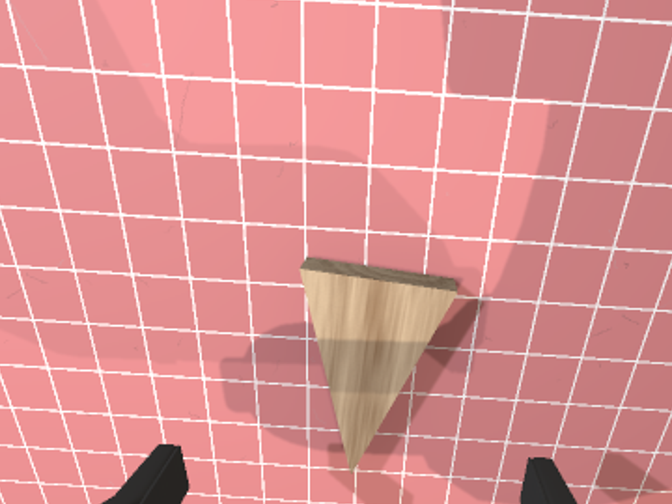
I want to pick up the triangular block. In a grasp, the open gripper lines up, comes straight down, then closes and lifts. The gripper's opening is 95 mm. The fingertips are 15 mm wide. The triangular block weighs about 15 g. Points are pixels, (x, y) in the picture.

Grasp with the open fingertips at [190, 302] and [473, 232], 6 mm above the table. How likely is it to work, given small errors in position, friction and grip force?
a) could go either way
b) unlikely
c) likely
a
